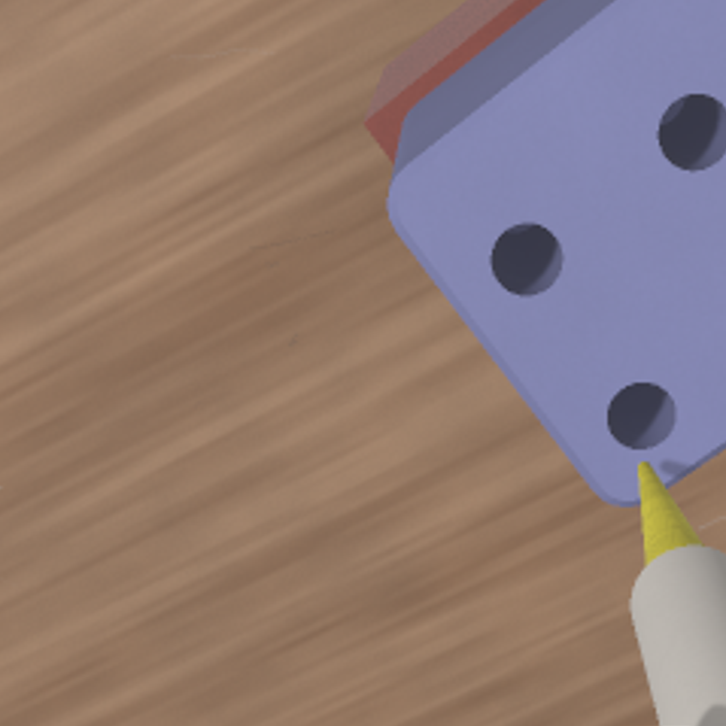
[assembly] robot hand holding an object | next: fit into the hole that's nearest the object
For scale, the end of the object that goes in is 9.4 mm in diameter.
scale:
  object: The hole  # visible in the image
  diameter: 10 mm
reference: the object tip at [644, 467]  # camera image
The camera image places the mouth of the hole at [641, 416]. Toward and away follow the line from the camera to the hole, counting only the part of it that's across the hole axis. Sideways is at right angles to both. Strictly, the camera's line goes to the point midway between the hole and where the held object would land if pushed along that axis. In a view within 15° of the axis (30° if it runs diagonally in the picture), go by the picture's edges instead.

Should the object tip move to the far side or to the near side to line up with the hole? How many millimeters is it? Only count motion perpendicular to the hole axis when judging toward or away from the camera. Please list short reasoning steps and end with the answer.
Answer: Leading end at [644, 467], hole at [641, 416]
Gap along the axis ≈ 5.0 mm
Pushed straight in, it lands at [640, 457]
Its miss has a component of 38.2 px to the far side
Scale that way ≈ 6.63 px/mm
Offset = 38.2 / 6.63 = 5.8 mm
Answer: Near side, 5.8 mm

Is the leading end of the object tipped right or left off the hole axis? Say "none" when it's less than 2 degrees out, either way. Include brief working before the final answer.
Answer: Leading end at [644, 467]
50 mm back along its center line: [690, 602]
If it were straight, that would be at [690, 602]
The difference has a component of 0.0 px right
At about 8.8 px/mm, that's 0.0 / 8.8 = 0.0 mm
Its rear end leans asin(0.0 / 50) = 0° that way
Answer: none

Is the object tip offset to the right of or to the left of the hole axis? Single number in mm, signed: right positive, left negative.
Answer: -2.1

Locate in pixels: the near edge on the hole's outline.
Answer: [630, 384]

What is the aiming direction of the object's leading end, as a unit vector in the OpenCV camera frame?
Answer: [0.00, -0.41, 0.91]
